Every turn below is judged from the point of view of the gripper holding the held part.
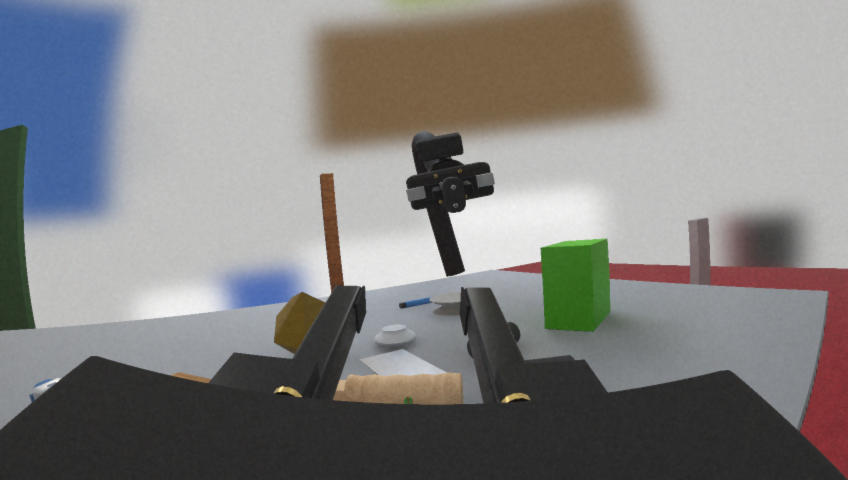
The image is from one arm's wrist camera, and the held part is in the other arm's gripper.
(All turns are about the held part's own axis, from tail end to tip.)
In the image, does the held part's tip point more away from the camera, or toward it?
toward
